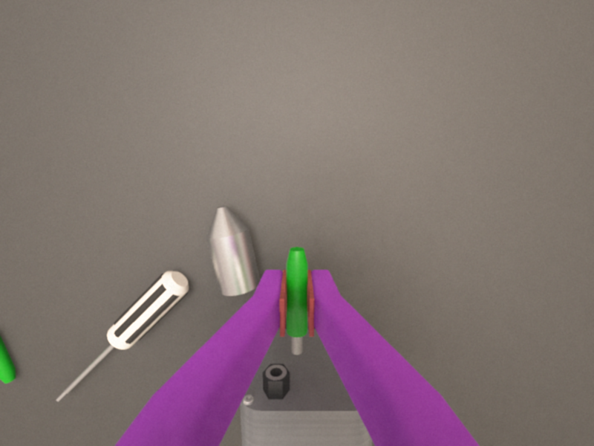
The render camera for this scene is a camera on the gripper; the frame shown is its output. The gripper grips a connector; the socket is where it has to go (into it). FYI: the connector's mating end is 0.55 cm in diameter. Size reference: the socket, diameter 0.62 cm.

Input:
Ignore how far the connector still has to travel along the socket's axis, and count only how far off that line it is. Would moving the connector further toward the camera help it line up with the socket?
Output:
No
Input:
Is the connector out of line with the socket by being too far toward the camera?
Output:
Yes
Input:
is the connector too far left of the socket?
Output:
no
